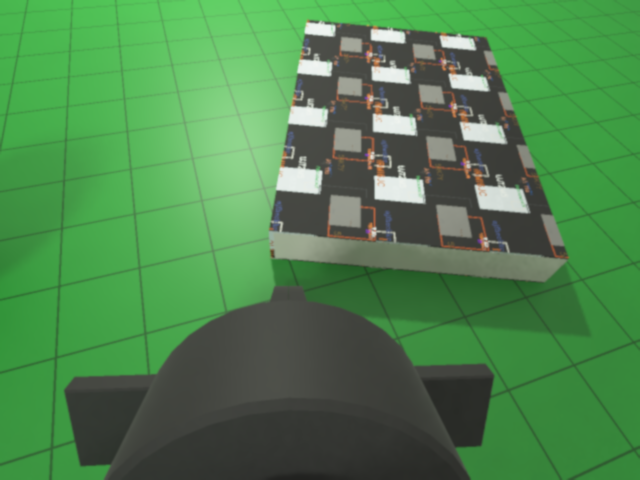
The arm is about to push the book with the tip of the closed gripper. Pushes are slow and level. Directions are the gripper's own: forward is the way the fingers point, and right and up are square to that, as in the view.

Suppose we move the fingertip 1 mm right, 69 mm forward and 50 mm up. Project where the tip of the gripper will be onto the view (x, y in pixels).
[289, 160]

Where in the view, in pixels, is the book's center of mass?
[401, 124]

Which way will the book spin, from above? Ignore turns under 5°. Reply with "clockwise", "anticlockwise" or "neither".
clockwise

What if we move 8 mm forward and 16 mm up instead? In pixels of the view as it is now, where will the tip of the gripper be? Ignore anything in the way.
[288, 252]

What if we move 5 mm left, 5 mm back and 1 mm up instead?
[276, 294]
